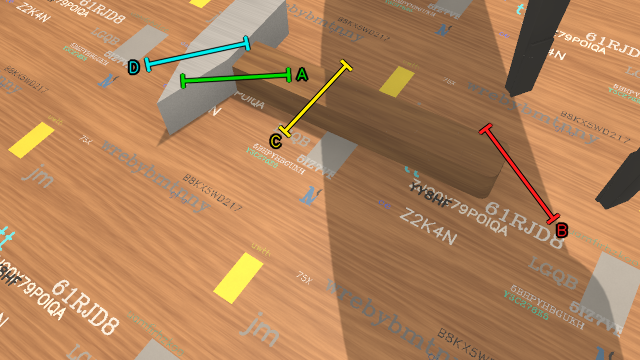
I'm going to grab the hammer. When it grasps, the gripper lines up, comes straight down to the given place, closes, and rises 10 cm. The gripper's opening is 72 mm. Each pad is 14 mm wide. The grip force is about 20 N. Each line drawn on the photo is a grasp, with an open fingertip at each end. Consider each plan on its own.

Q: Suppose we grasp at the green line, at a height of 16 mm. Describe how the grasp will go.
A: A finger hits the hammer on the way in.

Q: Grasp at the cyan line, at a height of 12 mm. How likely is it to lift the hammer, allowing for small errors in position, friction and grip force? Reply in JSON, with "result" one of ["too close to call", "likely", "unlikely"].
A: {"result": "unlikely"}

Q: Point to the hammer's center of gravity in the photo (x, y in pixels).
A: (241, 55)
